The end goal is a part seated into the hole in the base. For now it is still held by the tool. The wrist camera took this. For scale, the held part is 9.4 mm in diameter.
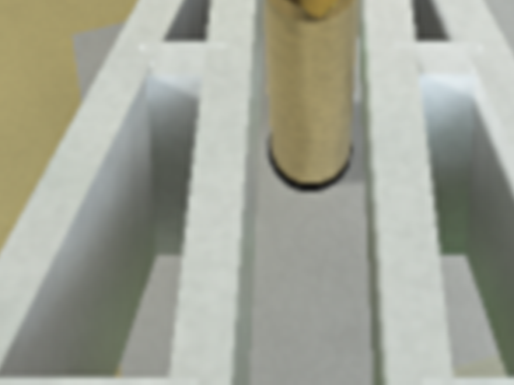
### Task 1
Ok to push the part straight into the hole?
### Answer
Yes. It's lined up and straight, so slide it straight in.
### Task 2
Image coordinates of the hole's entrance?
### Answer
[309, 147]
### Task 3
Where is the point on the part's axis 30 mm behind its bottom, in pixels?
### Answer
[311, 41]
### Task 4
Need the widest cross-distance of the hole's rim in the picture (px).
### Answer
88 px
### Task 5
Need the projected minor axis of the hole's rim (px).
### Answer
85 px
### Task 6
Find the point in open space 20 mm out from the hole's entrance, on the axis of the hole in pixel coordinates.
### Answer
[309, 84]
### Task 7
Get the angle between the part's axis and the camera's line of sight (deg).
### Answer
18.8°
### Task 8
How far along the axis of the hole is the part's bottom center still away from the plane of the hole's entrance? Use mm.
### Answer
1 mm
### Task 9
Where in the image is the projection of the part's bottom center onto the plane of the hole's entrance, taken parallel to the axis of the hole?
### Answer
[310, 147]
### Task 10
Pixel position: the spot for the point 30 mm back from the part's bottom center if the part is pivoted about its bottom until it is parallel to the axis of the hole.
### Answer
[310, 42]
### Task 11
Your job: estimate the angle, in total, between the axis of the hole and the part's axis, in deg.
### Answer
0.1°
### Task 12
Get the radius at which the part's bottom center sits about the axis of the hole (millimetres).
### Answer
0 mm
